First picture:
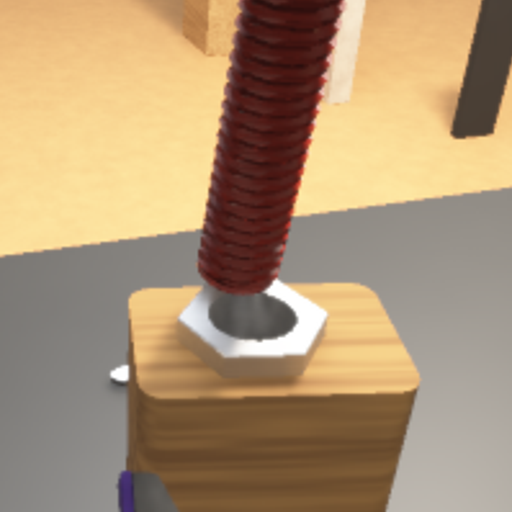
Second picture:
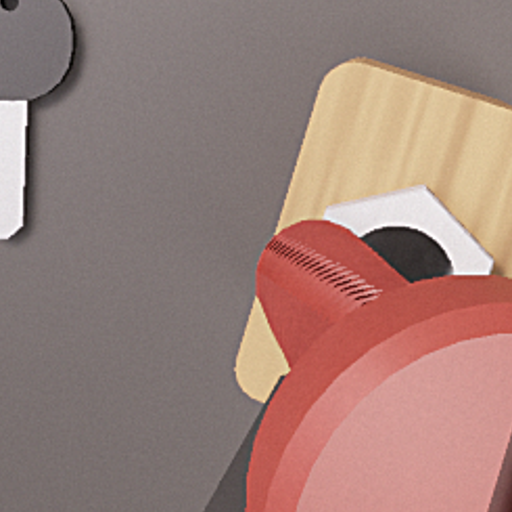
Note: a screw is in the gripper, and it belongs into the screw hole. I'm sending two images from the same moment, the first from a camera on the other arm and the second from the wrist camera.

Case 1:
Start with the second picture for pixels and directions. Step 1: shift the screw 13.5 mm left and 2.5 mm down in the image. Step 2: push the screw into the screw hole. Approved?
No. That move goes the wrong way. Tilt the screw's rear end 9.9° left, pivoting on its tip. Move the screw 13.5 mm right and 2.5 mm down in the image. Then slide it straight in.
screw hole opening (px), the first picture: (252, 315)
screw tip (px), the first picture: (236, 269)
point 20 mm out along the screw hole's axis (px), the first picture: (261, 238)
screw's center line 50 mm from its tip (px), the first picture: (276, 78)
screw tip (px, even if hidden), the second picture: (314, 276)
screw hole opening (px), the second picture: (395, 284)
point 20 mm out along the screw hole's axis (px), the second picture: (397, 308)
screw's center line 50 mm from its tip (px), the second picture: (361, 342)
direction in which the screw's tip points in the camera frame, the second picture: [-0.30, -0.10, 0.95]
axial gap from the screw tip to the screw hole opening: 4.0 mm
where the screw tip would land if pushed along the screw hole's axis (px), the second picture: (315, 272)
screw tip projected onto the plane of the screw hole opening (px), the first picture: (235, 284)
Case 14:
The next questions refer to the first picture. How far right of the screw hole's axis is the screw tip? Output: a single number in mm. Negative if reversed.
-4.8
